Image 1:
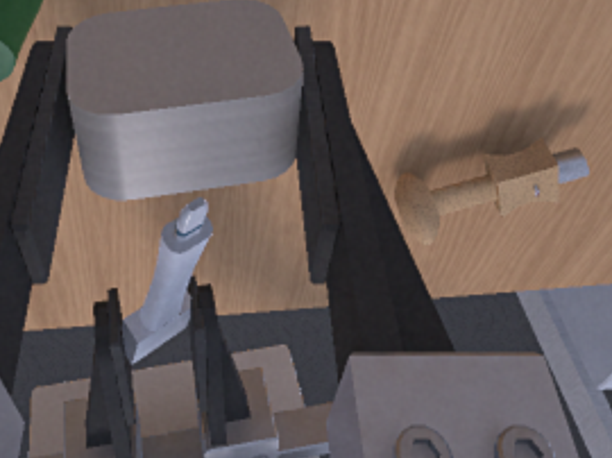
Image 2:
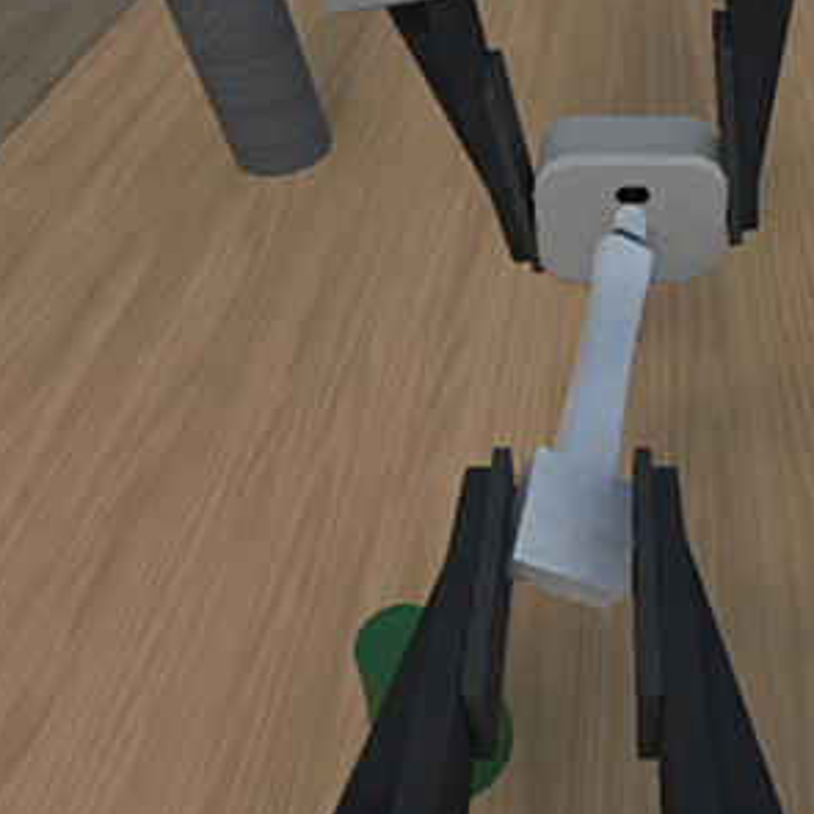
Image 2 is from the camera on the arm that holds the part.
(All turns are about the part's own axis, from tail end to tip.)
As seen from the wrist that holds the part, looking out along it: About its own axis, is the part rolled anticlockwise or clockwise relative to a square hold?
clockwise

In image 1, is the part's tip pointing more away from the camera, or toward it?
toward
